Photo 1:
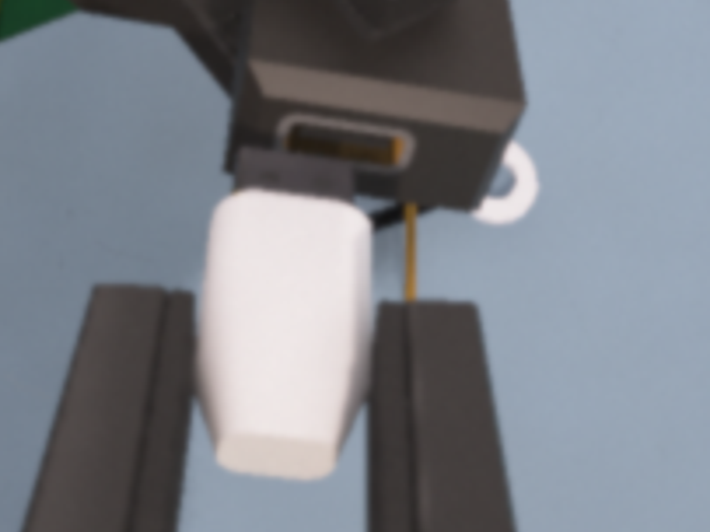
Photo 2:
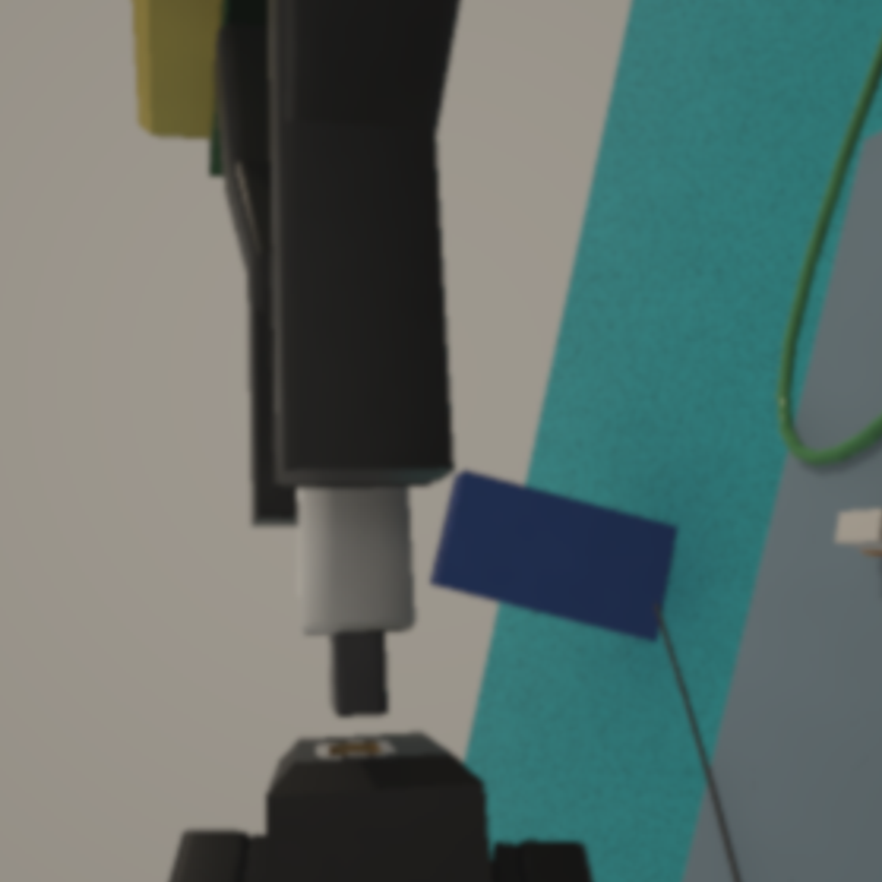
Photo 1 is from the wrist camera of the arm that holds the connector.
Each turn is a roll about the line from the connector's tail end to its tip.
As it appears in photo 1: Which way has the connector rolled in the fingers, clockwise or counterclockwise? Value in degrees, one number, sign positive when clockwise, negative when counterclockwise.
7
